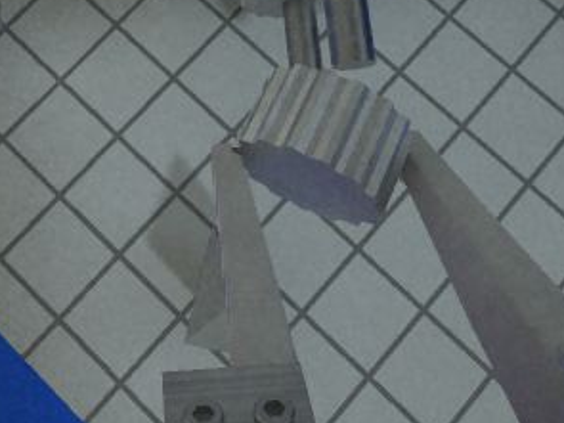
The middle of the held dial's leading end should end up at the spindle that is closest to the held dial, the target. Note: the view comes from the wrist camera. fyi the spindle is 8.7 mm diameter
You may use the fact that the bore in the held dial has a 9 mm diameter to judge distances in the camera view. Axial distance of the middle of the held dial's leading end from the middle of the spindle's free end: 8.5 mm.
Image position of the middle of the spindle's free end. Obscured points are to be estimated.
(353, 65)

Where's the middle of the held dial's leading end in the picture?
(338, 109)

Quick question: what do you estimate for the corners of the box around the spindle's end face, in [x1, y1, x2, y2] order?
[331, 60, 376, 70]

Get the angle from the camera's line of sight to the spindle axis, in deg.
78

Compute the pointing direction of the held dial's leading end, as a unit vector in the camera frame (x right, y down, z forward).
[0.46, -0.79, 0.39]

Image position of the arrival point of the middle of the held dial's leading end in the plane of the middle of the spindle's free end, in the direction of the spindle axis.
(333, 67)

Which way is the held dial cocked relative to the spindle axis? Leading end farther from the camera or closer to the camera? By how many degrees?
19° farther

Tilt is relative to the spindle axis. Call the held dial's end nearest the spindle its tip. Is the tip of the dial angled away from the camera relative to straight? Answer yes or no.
yes

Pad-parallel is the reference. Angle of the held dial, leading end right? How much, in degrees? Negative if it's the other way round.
31
